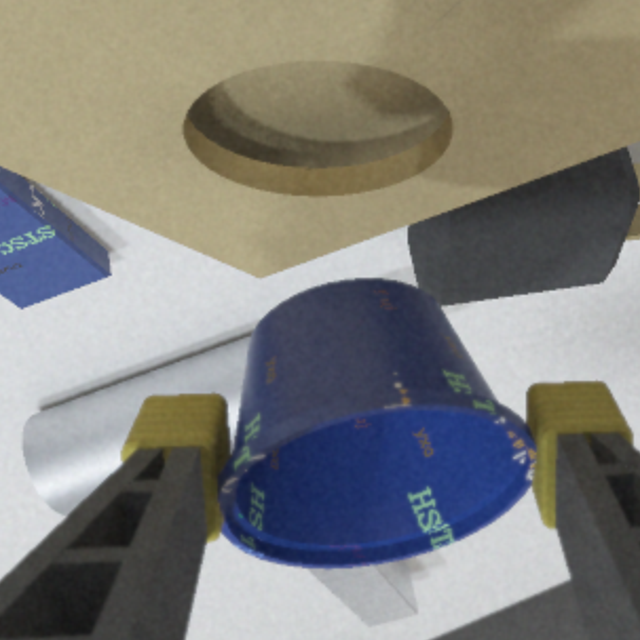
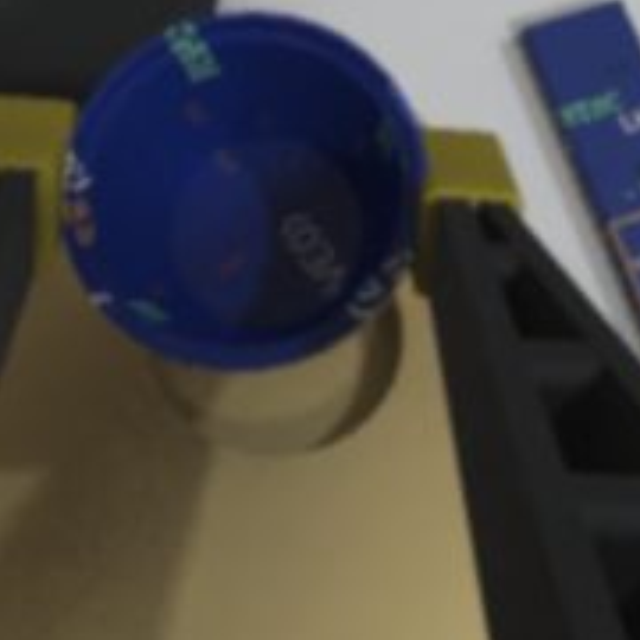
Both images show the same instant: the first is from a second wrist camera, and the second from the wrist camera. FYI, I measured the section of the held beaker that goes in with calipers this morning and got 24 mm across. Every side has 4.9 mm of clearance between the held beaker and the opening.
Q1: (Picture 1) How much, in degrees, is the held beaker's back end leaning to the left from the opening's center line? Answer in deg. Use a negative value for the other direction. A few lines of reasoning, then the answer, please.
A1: Leading end at [347, 339]
20 mm back along its center line: [377, 482]
If it were straight, that would be at [353, 499]
The difference has a component of 23.8 px to the right
At about 8.68 px/mm, that's 23.8 / 8.68 = 2.7 mm
Its back end leans asin(2.7 / 20) = 8° that way, so its leading end points to the left
=> -8
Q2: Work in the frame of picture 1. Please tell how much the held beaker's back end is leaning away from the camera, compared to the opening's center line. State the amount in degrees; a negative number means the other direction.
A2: -14
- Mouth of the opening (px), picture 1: [319, 134]
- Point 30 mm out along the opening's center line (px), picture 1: [326, 358]
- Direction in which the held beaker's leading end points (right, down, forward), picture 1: [-0.20, -0.86, 0.47]
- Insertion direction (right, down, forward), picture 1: [-0.05, -0.96, 0.27]
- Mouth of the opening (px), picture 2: [277, 328]
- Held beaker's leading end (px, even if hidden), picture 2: [267, 232]
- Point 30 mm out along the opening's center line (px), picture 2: [291, 226]
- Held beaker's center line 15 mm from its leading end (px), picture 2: [251, 198]
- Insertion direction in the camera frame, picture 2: [-0.11, 0.56, 0.82]
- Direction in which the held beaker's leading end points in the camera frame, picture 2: [0.04, 0.36, 0.93]
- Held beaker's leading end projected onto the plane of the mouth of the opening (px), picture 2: [257, 325]
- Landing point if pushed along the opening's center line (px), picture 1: [340, 135]
